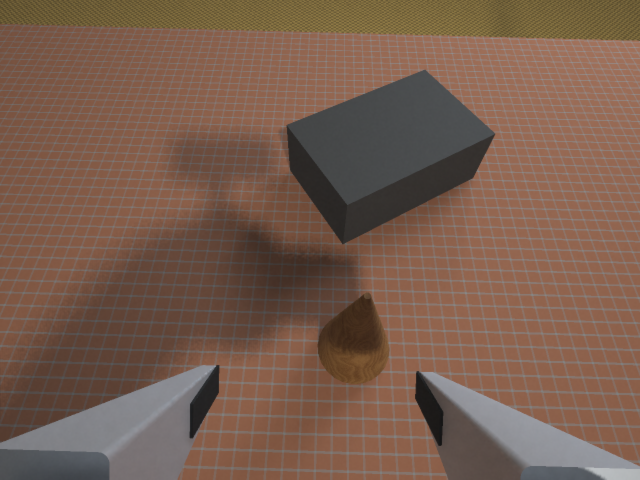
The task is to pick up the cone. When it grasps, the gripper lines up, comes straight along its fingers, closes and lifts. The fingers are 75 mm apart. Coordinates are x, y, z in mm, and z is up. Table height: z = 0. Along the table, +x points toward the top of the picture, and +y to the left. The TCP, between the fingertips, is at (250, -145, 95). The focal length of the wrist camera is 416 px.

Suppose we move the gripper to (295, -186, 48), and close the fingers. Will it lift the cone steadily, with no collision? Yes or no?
Yes

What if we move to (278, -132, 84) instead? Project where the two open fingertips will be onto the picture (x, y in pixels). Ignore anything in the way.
(202, 319) and (372, 324)

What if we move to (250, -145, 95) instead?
(218, 378) and (416, 384)

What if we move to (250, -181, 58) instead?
(312, 397) and (476, 402)

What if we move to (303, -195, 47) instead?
(338, 299) and (476, 303)

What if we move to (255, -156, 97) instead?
(248, 364) and (443, 370)

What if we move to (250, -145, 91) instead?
(221, 380) and (413, 386)

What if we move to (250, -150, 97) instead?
(230, 377) and (430, 383)
